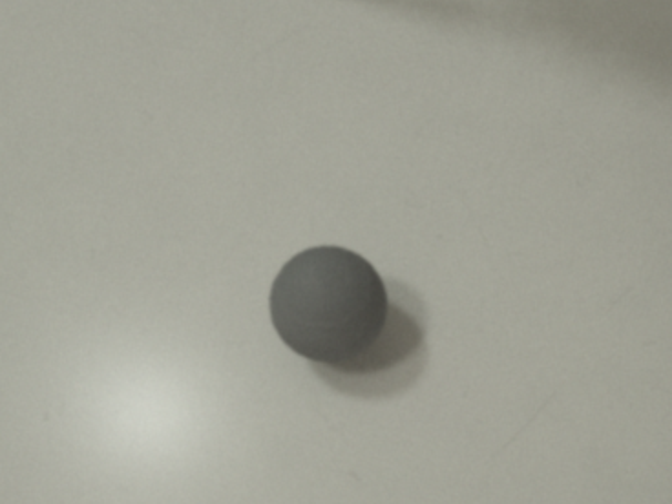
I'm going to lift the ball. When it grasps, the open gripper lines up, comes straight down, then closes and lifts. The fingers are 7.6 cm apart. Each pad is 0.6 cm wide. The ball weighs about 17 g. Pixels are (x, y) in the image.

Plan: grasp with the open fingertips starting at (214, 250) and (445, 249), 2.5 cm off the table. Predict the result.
It slips out as the fingers close.
